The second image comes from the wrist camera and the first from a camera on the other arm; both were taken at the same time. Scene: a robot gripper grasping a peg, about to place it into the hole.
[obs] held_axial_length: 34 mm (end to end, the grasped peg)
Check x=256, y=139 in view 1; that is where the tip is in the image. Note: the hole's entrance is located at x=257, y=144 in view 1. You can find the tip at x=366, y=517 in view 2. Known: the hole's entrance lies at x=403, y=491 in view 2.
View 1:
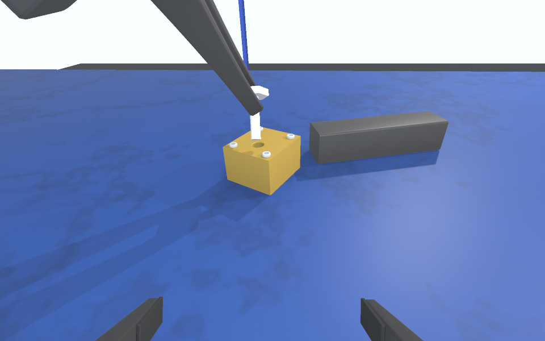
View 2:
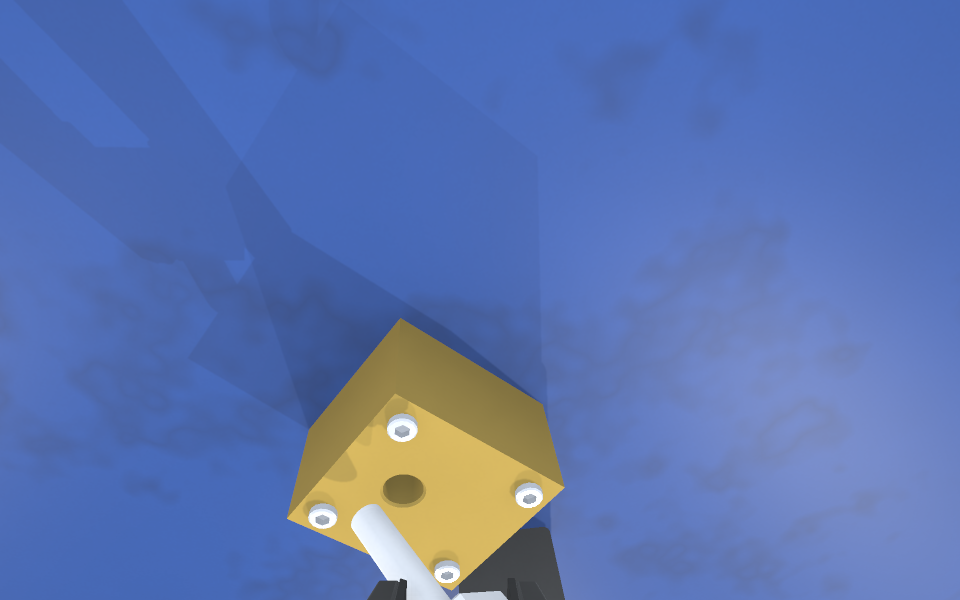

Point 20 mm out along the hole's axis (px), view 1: x=256, y=118
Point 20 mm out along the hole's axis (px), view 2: x=399, y=576
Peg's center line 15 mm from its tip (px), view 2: x=406, y=573
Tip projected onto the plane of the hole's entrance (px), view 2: x=369, y=489
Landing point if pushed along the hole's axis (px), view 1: x=256, y=149
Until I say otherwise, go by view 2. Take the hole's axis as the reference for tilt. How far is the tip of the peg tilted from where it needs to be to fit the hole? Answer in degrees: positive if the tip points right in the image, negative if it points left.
-32°
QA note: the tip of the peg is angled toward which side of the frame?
Left
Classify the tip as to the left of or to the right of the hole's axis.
Left
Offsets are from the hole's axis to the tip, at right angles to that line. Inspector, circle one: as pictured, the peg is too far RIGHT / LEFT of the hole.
Left
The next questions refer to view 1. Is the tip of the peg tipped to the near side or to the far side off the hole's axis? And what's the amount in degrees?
Near side, 32°
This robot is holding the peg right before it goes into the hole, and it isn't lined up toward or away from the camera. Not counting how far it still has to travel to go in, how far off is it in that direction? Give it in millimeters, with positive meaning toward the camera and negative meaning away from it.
+6.9 mm
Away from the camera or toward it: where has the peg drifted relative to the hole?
Toward it
